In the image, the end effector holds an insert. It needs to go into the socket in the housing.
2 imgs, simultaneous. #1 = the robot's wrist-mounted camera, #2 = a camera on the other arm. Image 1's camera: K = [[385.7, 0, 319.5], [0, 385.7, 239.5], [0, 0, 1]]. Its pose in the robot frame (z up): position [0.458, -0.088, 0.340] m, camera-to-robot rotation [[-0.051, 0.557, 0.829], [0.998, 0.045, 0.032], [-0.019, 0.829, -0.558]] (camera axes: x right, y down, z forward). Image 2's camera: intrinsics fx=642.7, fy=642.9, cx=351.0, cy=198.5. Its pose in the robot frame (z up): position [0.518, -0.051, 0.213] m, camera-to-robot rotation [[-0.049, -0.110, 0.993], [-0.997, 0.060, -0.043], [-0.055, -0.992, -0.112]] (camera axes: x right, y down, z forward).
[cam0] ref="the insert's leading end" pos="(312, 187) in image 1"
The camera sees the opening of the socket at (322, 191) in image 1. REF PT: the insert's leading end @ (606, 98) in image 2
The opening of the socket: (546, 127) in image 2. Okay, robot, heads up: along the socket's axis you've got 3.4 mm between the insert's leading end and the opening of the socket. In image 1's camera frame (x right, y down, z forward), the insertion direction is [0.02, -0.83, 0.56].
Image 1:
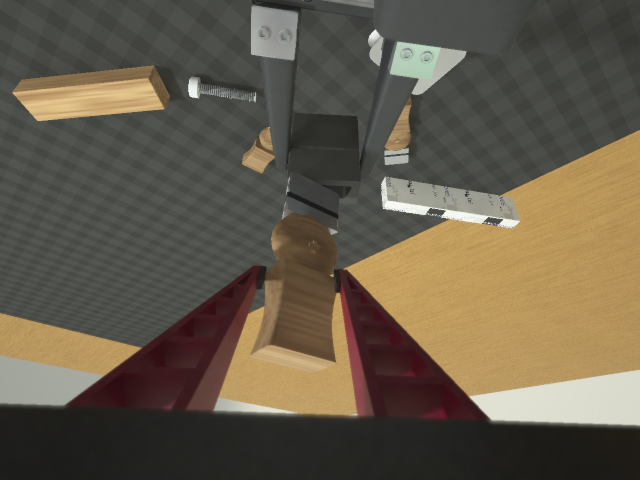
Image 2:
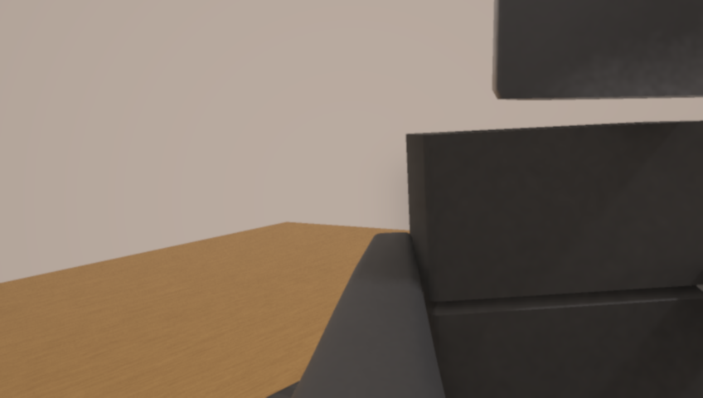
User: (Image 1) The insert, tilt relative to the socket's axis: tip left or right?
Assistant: Right
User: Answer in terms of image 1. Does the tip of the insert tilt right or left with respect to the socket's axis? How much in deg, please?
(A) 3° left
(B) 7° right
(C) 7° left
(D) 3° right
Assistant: D
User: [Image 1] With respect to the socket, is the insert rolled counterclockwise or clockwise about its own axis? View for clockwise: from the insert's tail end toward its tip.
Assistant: Clockwise
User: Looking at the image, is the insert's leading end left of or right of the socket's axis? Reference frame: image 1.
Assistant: Left
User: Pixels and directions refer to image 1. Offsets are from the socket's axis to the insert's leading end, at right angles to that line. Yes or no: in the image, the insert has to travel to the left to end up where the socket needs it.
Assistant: No
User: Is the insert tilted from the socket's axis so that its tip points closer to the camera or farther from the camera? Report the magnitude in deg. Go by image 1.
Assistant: Farther, 1°
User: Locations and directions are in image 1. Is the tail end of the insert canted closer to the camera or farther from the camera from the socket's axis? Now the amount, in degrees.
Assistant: Closer, 1°
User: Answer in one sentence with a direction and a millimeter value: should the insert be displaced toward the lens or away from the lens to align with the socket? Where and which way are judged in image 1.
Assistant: It should be displaced 7 mm away from the lens.
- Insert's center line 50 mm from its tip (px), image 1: (302, 278)
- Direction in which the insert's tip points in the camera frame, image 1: [0.07, -0.82, 0.57]
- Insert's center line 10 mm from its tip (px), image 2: (610, 16)
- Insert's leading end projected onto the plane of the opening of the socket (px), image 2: (607, 125)
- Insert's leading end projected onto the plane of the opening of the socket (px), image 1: (312, 182)
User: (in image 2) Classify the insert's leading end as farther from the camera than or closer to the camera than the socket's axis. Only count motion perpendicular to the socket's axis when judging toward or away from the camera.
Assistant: Closer
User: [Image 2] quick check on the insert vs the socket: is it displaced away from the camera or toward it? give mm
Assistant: toward the camera, 4 mm
